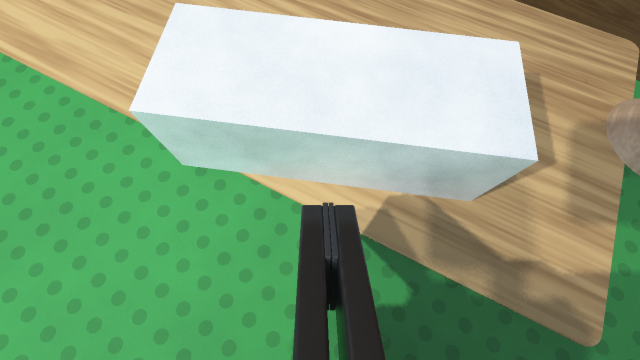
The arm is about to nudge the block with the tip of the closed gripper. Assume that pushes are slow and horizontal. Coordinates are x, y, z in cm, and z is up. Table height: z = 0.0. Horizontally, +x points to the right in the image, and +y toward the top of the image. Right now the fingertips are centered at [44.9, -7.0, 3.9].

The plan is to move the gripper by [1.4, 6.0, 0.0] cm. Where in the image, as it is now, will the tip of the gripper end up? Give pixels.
[357, 95]

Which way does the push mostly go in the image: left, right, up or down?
up

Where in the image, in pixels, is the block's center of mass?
[334, 109]

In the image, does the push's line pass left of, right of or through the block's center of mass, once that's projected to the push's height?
Right of it

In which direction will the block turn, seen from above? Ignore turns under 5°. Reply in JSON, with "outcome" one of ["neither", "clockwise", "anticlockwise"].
{"outcome": "anticlockwise"}

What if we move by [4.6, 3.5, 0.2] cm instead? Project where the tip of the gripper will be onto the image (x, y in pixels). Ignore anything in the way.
[438, 142]

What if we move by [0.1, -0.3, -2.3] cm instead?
[326, 245]
